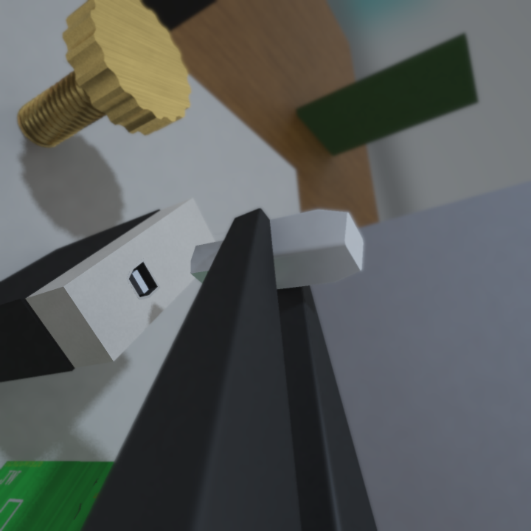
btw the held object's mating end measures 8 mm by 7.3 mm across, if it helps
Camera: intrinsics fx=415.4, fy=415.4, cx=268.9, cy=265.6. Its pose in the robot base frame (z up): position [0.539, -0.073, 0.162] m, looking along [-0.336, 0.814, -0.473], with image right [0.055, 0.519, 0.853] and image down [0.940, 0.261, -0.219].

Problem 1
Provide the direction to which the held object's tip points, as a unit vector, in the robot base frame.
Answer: [-0.09, -0.02, -1.00]
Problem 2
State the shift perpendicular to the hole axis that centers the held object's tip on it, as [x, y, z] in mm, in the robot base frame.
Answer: [-1.2, 1.1, 0.0]
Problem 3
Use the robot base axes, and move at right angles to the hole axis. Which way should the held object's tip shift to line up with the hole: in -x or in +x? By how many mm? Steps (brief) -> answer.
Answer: Move down in the image ≈ -0.6 mm, along [0.90, 0.43, 0.00]
Move away from the camera ≈ 1.5 mm, along [-0.43, 0.90, 0.00]
x: -0.6 × 0.9 + 1.5 × -0.43 = -1.2 mm
=> -x, 1.2 mm
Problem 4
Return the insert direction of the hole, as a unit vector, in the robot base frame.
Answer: [0.00, 0.00, -1.00]
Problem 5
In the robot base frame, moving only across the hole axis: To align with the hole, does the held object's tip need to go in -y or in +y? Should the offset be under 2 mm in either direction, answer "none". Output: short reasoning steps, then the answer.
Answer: Move down in the image ≈ -0.6 mm, along [0.90, 0.43, 0.00]
Move away from the camera ≈ 1.5 mm, along [-0.43, 0.90, 0.00]
y: -0.6 × 0.43 + 1.5 × 0.9 = 1.1 mm
=> none
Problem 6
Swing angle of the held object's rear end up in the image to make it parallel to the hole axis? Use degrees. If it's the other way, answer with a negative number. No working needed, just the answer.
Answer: 5
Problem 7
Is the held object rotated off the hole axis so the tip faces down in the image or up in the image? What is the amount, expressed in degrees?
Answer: up, 5°
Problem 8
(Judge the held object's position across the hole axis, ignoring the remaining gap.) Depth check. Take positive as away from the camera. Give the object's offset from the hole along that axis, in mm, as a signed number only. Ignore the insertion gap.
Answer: -1.5
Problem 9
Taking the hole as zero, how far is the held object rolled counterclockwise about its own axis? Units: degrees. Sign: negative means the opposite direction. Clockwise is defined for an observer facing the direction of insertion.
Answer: 28
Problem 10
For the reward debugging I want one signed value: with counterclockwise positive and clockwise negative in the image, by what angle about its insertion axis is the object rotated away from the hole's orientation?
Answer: 28°
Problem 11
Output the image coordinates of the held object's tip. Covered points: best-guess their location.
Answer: (200, 267)
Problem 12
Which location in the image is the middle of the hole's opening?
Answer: (142, 281)
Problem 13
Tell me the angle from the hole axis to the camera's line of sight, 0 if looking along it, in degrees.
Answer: 45°
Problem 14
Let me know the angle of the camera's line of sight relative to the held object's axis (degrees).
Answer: 52°
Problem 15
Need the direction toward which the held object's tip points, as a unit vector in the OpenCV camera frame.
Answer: [-0.87, 0.13, 0.48]
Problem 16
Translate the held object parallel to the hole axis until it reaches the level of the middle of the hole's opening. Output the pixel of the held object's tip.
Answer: (139, 284)
